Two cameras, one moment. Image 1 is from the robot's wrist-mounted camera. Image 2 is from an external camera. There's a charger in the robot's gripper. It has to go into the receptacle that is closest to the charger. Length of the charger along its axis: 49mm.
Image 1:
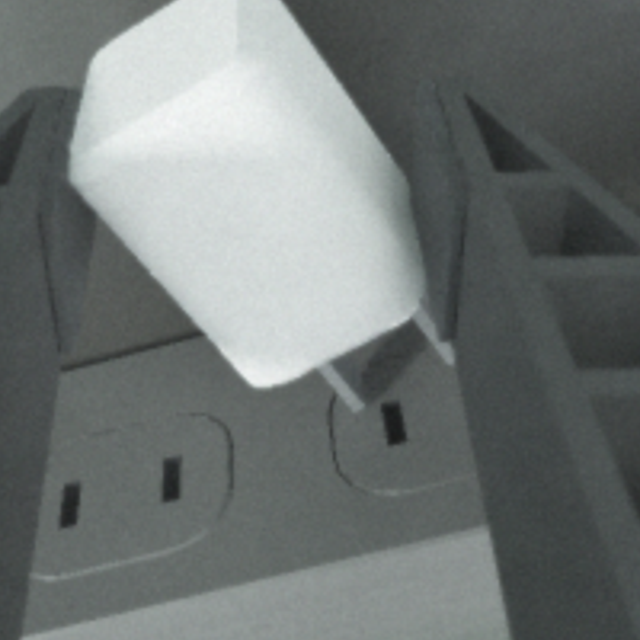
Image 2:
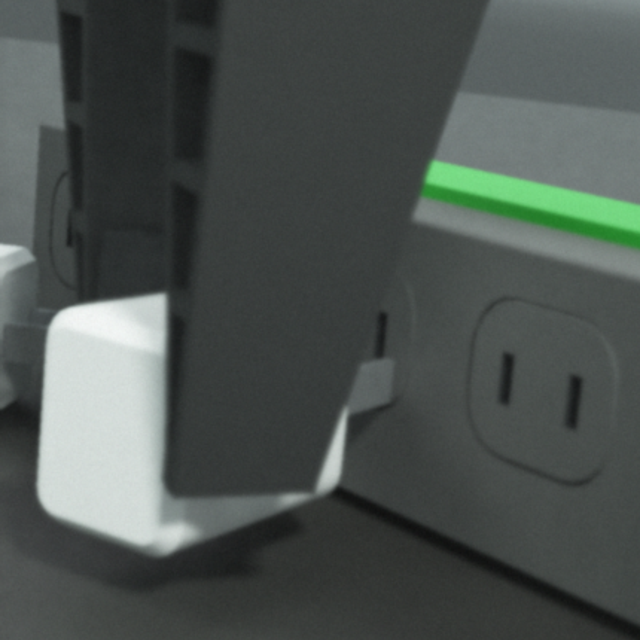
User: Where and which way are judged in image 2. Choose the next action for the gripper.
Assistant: Tilt the charger's tail end 5.5° up in the image and 16.0° away from the camera, pivoting on its tip. Move the charger 6 mm up in the image and 2 mm away from the camera. Then slide it straight in.
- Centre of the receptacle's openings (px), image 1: (447, 408)
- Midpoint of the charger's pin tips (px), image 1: (405, 370)
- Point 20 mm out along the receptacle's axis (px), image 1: (408, 276)
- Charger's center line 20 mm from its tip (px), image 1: (315, 256)
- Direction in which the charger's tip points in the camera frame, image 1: [0.54, 0.69, 0.47]
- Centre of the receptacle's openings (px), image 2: (353, 326)
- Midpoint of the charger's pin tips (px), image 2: (353, 370)
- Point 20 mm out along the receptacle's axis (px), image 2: (237, 333)
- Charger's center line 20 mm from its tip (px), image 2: (264, 393)
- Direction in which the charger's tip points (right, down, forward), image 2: [0.42, -0.12, 0.90]
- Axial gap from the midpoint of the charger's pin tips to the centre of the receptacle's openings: 2 mm
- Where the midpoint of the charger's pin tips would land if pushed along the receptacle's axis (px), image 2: (365, 369)
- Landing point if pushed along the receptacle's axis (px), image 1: (409, 383)
